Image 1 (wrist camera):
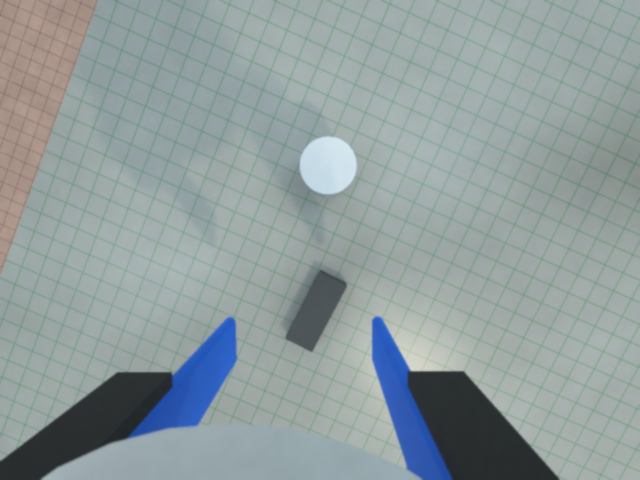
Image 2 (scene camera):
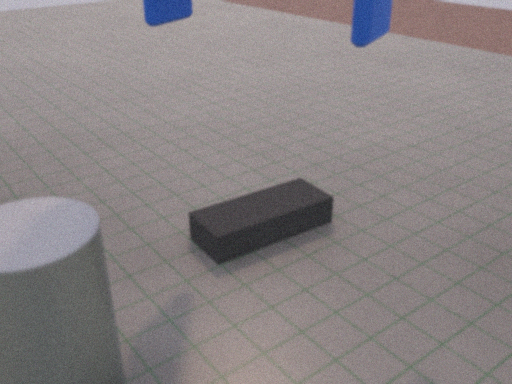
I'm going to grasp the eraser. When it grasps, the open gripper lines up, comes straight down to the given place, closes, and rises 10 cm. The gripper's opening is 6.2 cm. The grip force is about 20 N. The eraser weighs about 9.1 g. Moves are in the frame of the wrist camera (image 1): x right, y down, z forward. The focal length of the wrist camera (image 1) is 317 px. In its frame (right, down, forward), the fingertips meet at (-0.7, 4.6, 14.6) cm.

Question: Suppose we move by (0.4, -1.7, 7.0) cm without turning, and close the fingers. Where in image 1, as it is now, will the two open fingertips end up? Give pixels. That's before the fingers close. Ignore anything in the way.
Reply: (269, 282) and (359, 281)

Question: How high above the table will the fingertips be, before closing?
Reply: 0.3 cm

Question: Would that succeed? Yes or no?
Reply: Yes

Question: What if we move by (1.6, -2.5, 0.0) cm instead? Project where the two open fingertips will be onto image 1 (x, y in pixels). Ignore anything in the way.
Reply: (271, 285) and (406, 284)

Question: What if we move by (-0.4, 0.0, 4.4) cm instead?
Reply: (249, 316) and (353, 316)

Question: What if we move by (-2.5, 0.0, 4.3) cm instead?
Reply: (214, 316) and (318, 316)

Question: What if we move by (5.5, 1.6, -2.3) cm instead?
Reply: (362, 398) and (523, 398)

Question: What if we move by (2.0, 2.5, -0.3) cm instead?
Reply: (278, 397) and (416, 397)

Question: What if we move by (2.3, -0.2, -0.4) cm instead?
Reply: (286, 338) and (425, 337)

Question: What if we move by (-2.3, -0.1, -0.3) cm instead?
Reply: (184, 339) and (320, 339)
